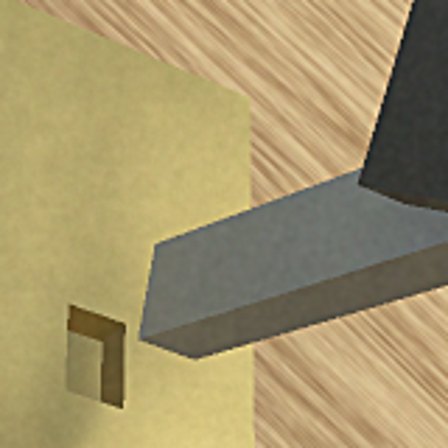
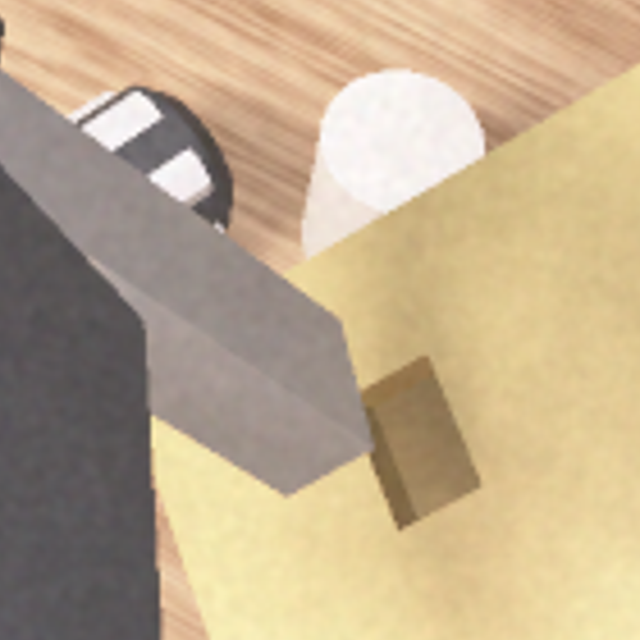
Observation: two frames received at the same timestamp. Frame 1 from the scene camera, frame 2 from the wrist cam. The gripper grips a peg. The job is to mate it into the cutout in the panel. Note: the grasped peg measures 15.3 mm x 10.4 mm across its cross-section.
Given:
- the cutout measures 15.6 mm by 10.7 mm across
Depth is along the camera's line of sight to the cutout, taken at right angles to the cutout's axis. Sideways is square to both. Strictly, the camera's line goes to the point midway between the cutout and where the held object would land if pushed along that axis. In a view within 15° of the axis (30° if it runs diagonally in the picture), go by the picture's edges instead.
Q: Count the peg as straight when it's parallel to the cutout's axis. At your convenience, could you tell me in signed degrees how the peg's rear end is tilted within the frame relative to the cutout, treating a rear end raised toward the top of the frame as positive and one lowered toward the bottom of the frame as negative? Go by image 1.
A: -11°

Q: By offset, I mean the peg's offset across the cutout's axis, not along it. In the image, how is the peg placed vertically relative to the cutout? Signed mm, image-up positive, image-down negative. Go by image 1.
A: -0.7 mm

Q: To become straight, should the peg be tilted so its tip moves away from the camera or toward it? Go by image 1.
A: It should be tilted so its tip moves toward the camera.

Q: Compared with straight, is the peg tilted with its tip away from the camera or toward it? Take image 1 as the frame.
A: It's tilted with its tip away from the camera.

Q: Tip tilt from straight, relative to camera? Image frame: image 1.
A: 11° away from the camera.
